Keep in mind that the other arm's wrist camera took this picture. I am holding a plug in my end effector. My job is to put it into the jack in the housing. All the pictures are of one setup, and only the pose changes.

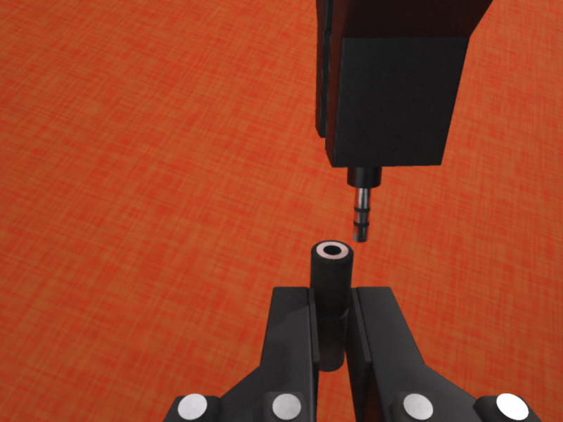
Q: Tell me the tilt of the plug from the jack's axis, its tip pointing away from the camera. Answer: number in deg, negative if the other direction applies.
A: -2.9
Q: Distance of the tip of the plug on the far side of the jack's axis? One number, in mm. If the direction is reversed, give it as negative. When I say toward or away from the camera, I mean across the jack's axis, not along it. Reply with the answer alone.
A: 1.1
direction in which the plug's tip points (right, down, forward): [0.02, 0.91, 0.41]
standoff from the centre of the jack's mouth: 2.6 mm

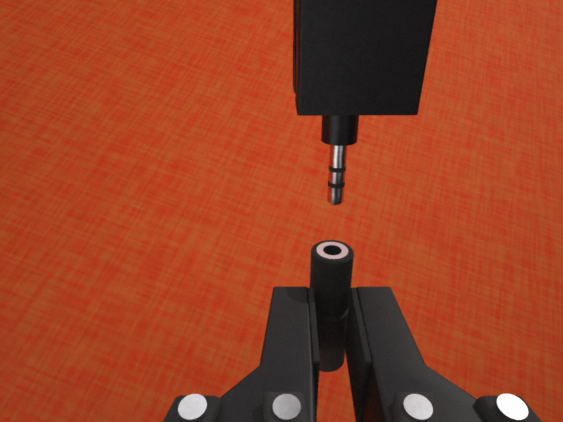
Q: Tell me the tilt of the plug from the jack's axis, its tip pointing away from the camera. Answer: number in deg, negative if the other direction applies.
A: 0.0
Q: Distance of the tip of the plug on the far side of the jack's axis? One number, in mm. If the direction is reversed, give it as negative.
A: 0.0
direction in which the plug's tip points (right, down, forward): [0.00, 0.89, 0.46]
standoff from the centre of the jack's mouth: 12.1 mm

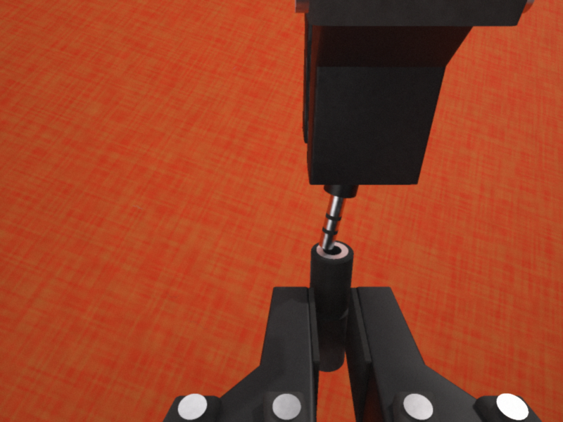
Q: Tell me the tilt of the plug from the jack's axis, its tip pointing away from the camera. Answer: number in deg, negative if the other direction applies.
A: -4.2
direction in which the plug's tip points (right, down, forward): [-0.18, 0.89, 0.41]
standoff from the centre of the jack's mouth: 0.7 mm

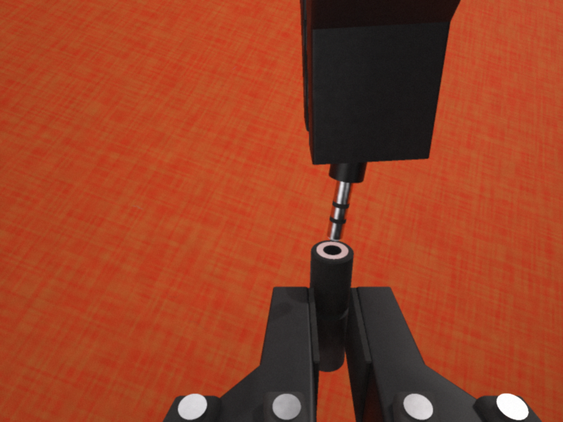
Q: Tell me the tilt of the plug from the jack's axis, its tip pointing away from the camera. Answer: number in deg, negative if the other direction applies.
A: -5.2
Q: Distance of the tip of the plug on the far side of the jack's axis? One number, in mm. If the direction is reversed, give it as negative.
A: -3.3
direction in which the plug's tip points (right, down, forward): [-0.13, 0.91, 0.39]
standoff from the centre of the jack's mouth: 5.2 mm
